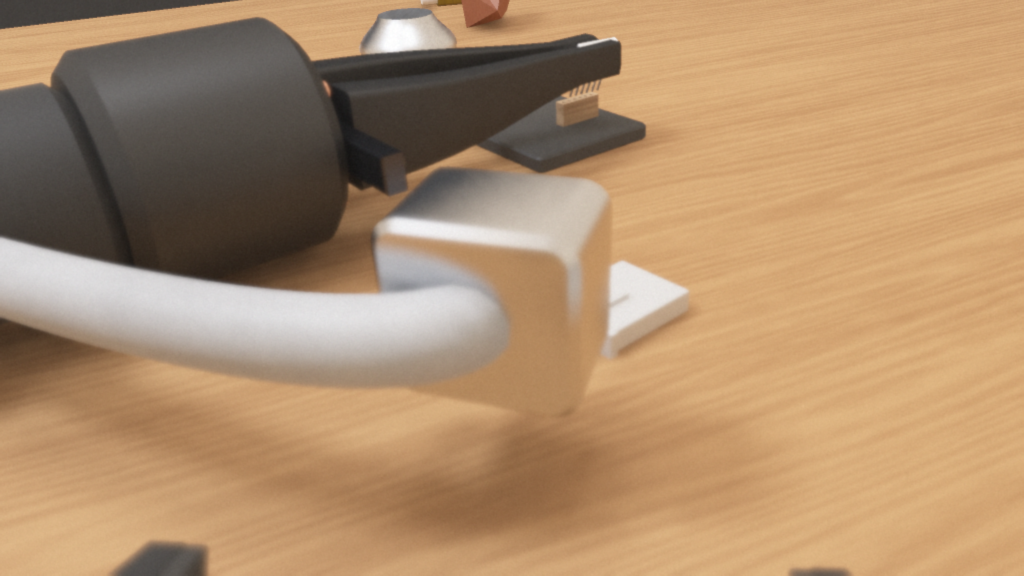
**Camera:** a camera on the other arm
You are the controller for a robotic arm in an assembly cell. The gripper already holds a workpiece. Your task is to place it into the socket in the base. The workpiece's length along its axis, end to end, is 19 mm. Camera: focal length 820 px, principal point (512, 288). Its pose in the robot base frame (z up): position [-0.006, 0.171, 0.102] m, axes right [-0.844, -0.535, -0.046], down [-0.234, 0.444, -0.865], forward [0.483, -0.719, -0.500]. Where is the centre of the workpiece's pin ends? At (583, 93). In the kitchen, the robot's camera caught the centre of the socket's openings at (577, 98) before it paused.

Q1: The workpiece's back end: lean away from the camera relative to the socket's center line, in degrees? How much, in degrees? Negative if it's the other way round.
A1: -15
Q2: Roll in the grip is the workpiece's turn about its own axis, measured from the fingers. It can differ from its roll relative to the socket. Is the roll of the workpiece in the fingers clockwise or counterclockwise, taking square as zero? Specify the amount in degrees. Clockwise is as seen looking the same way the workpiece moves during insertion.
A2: 0 deg
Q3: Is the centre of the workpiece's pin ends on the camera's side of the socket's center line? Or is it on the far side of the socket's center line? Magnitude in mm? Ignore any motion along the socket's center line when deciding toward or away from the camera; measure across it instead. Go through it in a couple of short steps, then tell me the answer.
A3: Bottom at (583, 93), socket at (577, 98)
Gap along the axis ≈ 3.3 mm
Pushed straight in, it lands at (583, 102)
Its miss has a component of 4.5 px towards the camera
Scale that way ≈ 0.87 px/mm
Offset = 4.5 / 0.87 = 5.2 mm
Answer: camera's side, 5.2 mm
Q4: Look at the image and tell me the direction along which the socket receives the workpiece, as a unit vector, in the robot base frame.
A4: [0.00, 0.00, -1.00]
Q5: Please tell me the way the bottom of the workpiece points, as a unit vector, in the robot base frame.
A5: [0.36, -0.09, -0.93]
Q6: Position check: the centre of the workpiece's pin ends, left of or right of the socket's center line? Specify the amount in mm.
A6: right, 2.2 mm
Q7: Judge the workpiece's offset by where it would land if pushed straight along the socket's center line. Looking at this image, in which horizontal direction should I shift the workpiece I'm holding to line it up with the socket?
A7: To the left.
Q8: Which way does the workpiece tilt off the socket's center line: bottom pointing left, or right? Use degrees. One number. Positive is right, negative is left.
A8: -16
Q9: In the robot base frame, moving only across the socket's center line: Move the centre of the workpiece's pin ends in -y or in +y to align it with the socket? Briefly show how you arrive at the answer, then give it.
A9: Move right ≈ -2.2 mm, along [-0.88, -0.47, 0.00]
Move away from the camera ≈ 5.1 mm, along [0.47, -0.88, 0.00]
y: -2.2 × -0.47 + 5.1 × -0.88 = -3.5 mm
Answer: -y
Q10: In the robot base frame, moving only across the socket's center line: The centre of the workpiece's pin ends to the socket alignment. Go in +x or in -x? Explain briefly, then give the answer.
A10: Move right ≈ -2.2 mm, along [-0.88, -0.47, 0.00]
Move away from the camera ≈ 5.1 mm, along [0.47, -0.88, 0.00]
x: -2.2 × -0.88 + 5.1 × 0.47 = 4.3 mm
Answer: +x
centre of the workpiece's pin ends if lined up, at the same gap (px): (577, 88)
